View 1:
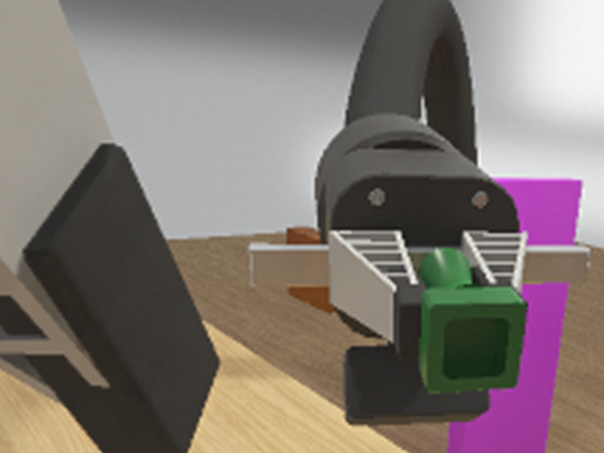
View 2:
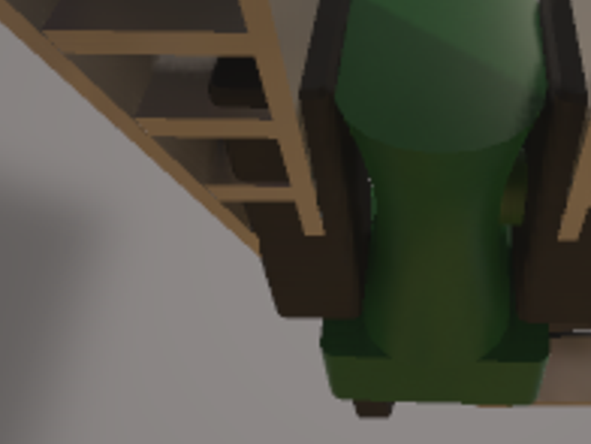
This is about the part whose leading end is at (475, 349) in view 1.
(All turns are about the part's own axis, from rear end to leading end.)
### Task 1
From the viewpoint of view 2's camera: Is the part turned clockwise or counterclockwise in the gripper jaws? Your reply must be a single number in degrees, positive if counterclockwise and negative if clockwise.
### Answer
-1
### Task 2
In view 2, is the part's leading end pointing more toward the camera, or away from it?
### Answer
Away
